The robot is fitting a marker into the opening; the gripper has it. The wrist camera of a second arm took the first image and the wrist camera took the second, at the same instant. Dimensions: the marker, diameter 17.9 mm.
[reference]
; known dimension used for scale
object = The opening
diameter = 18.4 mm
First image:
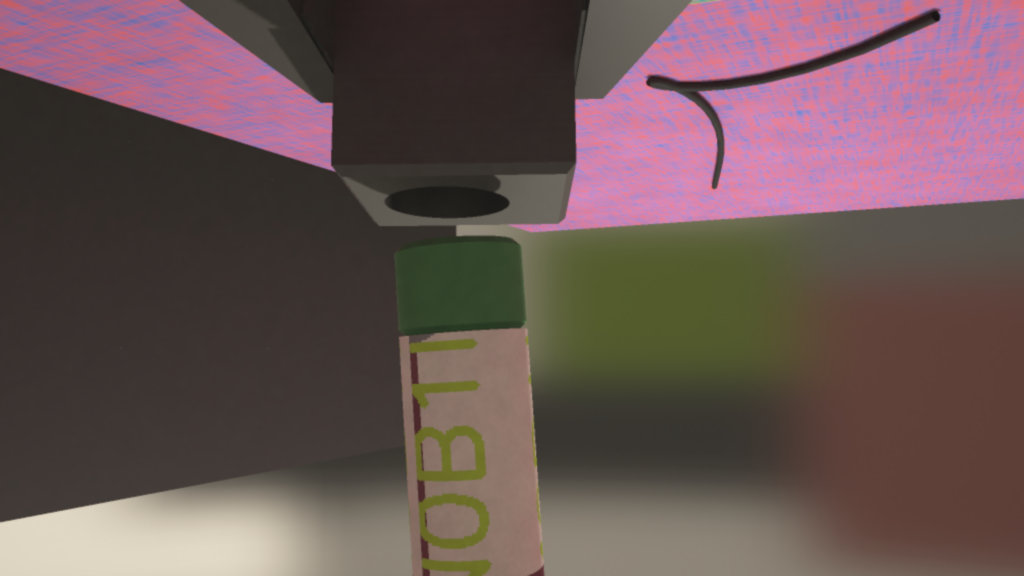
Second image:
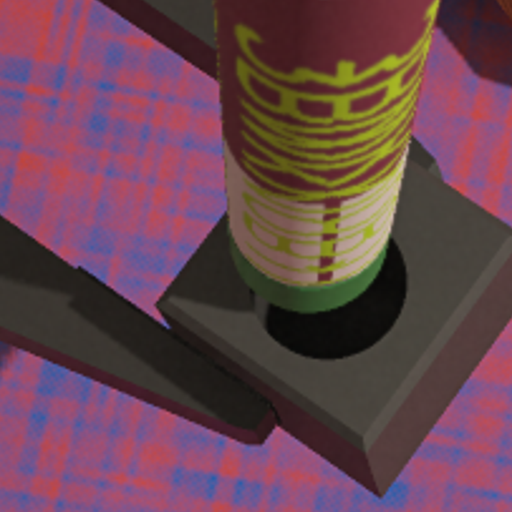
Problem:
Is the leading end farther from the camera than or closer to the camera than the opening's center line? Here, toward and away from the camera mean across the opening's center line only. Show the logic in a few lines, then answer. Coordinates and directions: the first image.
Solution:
The first image: leading end at [457, 243], opening at [447, 203]
The second image: leading end at [308, 238], opening at [328, 282]
Let g be the gap along the axis, d the offset away from the first image's camera, and s the offset to the right in the first image
s ≈ 1.5 mm
In the first image it looks 5.7 mm out along the axis: 0.97 g + 0.25 d = 5.7
In the second image it looks 5.5 mm out along the axis: 0.25 g - 0.81 d + 0.52 s = 5.5
Solving: g = 6.8 mm, d = -3.7 mm
So: closer
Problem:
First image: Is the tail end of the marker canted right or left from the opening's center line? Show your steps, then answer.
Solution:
Leading end at [457, 243]
30 mm back along its center line: [471, 459]
If it were straight, that would be at [457, 461]
The difference has a component of 14.4 px right
At about 7.33 px/mm, that's 14.4 / 7.33 = 2.0 mm
Its tail end leans asin(2.0 / 30) = 4° that way, so its leading end points left
So: right
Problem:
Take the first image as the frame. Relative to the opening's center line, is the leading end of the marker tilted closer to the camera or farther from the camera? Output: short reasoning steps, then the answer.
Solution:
If it were straight, the marker would be seen about 78° from end-on
It's seen about 82° from end-on
Its tail end leans 82 - 78 = 4° farther from the camera, so its leading end points closer to the camera
So: closer
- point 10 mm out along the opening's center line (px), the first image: [447, 270]
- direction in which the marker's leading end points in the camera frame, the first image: [-0.07, -0.99, 0.09]
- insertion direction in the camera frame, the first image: [-0.01, -0.99, 0.17]
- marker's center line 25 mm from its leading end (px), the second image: [313, 174]
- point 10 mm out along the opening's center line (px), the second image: [322, 261]
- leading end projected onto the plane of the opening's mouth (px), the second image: [313, 253]
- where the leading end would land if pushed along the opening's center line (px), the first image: [457, 196]
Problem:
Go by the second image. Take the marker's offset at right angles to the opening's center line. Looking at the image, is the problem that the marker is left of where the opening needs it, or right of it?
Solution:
It's left of it.
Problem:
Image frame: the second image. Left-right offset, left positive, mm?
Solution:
0.7 mm
